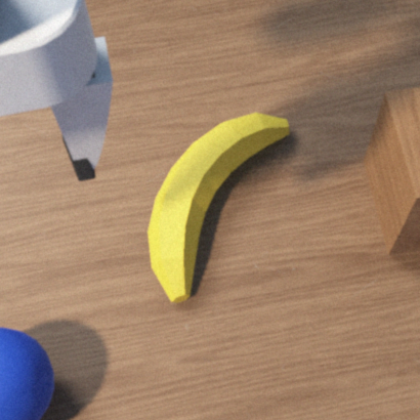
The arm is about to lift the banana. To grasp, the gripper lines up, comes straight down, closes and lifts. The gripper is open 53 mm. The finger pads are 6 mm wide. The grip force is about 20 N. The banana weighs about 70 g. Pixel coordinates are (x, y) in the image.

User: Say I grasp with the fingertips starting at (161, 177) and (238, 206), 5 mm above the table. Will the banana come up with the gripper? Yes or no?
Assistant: Yes
